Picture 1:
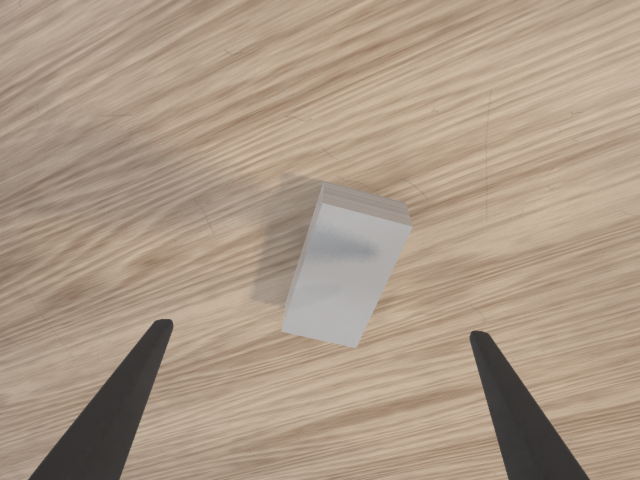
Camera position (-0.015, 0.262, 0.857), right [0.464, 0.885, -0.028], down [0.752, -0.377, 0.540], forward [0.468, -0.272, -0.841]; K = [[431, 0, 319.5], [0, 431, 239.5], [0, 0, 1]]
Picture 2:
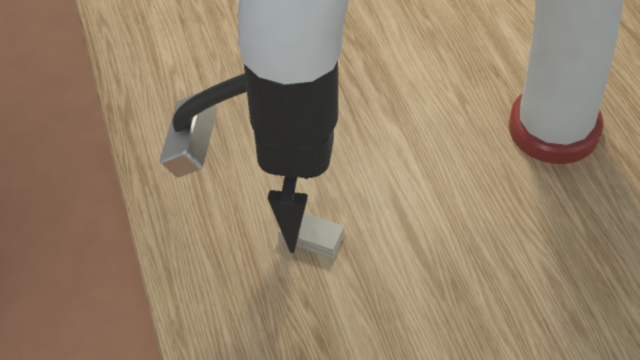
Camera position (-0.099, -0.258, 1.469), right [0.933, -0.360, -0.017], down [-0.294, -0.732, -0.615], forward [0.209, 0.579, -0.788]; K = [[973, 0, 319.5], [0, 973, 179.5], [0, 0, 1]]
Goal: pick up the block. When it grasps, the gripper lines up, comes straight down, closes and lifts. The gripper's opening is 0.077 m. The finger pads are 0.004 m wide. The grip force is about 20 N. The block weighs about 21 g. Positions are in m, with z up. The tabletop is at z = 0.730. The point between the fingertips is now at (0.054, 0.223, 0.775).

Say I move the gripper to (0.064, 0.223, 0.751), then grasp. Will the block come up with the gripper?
No

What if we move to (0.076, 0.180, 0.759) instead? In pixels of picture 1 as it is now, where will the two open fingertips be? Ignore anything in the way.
(127, 373) and (352, 382)
